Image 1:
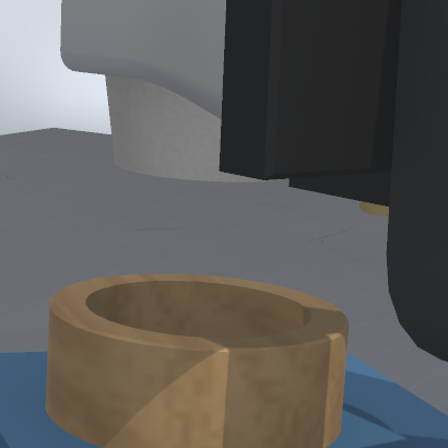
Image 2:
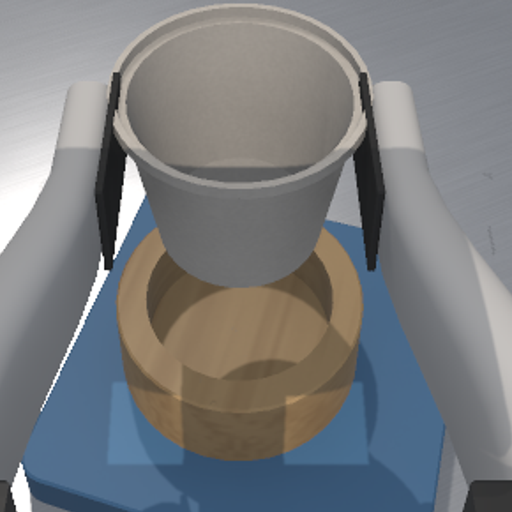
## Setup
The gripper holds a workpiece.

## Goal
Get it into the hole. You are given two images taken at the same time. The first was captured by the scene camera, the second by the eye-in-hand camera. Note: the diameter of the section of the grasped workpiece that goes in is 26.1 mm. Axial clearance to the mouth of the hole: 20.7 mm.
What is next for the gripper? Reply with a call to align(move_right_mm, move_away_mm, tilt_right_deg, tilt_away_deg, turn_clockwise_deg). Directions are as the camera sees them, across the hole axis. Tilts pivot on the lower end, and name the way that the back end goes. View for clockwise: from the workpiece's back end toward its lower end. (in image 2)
align(0.0, 0.1, 0, 0, 0)
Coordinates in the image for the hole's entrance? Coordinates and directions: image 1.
[197, 307]
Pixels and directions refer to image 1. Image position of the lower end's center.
[206, 166]
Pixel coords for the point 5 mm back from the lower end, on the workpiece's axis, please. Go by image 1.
[208, 131]
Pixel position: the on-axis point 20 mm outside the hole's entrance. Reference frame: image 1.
[205, 171]
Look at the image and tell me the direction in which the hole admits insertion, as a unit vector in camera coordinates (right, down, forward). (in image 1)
[-0.03, 0.98, 0.17]
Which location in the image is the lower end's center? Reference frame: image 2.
[239, 218]
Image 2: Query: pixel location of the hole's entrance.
[239, 293]
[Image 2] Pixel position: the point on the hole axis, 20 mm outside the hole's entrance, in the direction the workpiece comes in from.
[239, 220]
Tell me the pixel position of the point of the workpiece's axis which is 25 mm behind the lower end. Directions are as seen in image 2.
[239, 108]
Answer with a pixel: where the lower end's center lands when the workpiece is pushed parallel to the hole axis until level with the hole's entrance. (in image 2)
[239, 294]
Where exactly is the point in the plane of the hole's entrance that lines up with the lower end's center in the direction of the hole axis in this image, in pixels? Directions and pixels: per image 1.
[198, 307]
